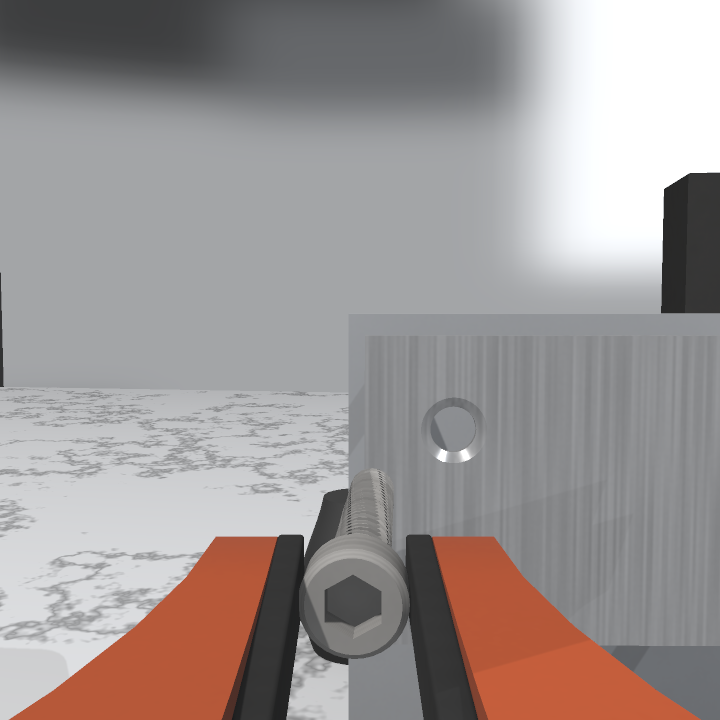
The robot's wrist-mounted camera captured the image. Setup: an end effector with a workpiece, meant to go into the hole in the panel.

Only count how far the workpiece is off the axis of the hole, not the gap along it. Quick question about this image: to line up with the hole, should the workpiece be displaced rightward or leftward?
It should be displaced rightward.

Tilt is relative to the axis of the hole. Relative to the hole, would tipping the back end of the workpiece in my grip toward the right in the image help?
Yes

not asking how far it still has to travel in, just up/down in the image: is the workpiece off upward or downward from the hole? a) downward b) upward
a
